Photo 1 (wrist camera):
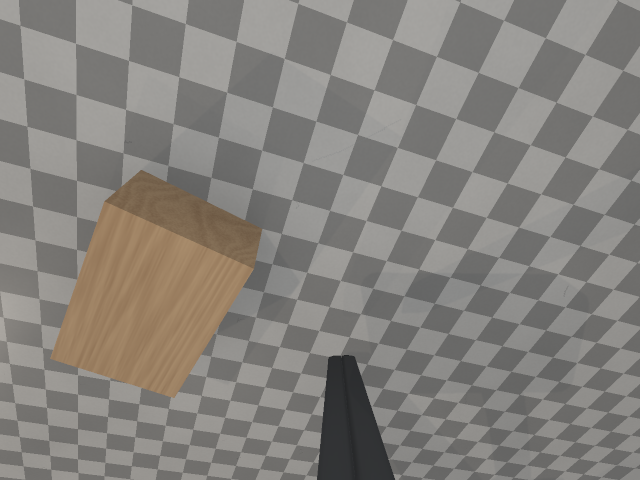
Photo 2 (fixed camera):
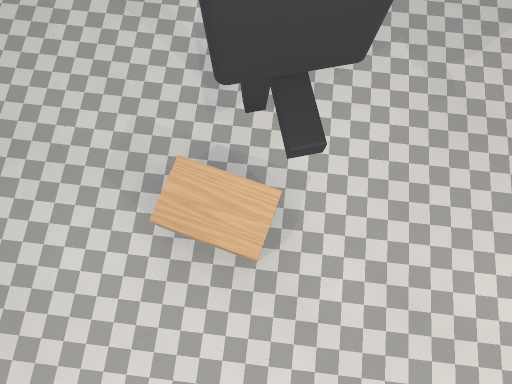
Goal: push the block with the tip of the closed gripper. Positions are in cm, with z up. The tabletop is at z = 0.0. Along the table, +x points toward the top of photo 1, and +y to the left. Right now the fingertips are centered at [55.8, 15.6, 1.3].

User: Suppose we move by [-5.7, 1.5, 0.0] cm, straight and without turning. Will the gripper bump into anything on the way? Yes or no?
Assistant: No

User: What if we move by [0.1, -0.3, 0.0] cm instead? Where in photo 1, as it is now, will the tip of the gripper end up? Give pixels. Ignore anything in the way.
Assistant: [349, 362]

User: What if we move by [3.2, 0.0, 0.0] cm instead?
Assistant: [344, 283]
